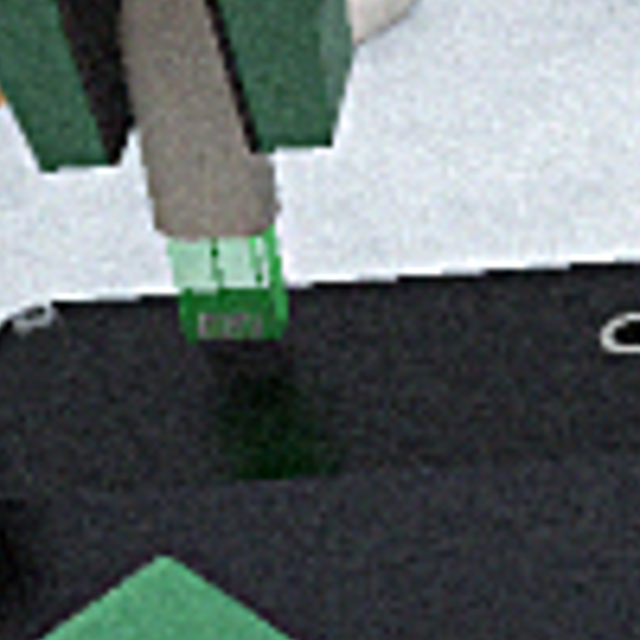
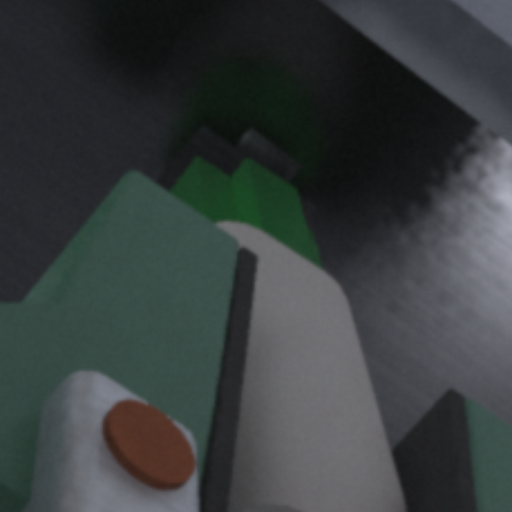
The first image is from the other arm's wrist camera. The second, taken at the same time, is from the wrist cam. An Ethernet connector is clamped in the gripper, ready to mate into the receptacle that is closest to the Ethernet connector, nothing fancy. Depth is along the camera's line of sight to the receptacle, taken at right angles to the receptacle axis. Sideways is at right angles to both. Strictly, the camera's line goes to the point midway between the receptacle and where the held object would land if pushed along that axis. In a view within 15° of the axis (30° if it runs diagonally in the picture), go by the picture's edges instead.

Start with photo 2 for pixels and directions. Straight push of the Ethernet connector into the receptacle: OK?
Not yet. Swing the Ethernet connector's tail end 5 degrees to the left, pivoting on its tip. Then push it straight in.
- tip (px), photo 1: (237, 328)
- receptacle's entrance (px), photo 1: (247, 361)
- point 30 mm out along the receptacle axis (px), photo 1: (187, 151)
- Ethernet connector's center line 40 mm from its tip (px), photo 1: (184, 26)
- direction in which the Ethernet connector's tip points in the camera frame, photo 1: [0.00, 0.84, 0.55]
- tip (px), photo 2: (231, 224)
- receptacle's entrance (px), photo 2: (234, 197)
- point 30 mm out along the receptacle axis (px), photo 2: (220, 382)
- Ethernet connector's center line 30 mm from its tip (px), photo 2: (260, 422)
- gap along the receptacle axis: 5.0 mm
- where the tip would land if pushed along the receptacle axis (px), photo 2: (233, 198)
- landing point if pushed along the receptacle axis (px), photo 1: (247, 362)
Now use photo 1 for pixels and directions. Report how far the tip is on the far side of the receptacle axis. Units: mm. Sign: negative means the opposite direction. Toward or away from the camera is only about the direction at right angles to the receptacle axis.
-0.1
